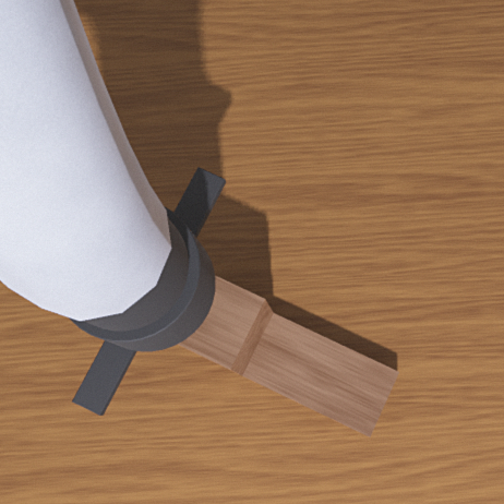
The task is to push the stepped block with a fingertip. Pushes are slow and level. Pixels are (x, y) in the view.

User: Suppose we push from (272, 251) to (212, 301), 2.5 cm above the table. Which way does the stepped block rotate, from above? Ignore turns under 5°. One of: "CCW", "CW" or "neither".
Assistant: CCW
